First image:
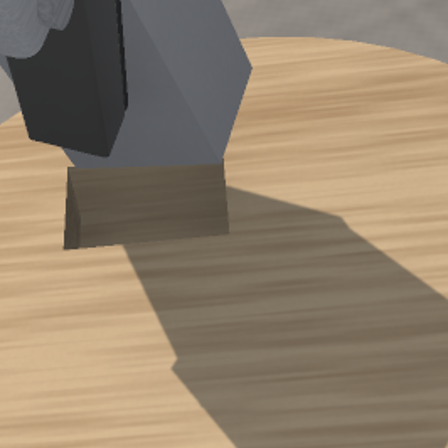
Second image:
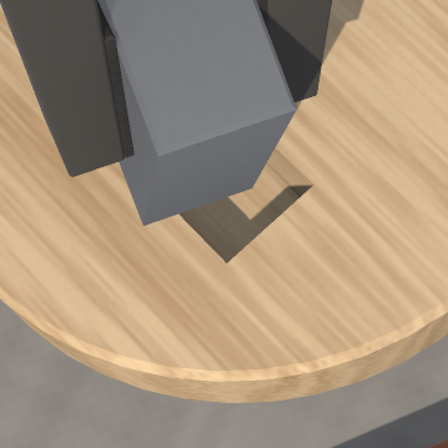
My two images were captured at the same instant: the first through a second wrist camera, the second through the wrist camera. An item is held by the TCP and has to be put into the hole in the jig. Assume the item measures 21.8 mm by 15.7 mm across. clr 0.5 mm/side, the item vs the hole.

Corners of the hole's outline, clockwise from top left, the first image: [67, 167], [223, 151], [229, 234], [63, 250]
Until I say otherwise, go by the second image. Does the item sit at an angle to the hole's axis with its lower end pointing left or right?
Left
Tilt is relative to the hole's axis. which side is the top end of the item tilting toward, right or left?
right
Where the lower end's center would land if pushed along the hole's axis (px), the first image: [173, 180]
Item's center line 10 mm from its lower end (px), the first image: [132, 67]
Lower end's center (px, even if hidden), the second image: [168, 131]
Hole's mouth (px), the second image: [217, 170]
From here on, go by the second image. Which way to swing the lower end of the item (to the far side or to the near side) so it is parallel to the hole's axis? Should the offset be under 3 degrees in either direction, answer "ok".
Near side
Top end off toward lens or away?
toward
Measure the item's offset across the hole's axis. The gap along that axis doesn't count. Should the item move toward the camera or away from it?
toward
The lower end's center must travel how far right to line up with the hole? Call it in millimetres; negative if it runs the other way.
+5
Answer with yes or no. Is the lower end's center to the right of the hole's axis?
No
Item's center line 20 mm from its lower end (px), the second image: [181, 74]
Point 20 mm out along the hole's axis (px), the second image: [194, 98]
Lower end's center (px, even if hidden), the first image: [164, 121]
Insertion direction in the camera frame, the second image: [0.10, 0.17, 0.98]
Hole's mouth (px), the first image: [145, 199]
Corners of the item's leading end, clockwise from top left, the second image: [88, 73], [191, 40], [246, 187], [145, 222]
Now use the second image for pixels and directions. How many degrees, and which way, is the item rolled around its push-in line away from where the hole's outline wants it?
21° clockwise.
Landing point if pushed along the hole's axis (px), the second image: [182, 166]
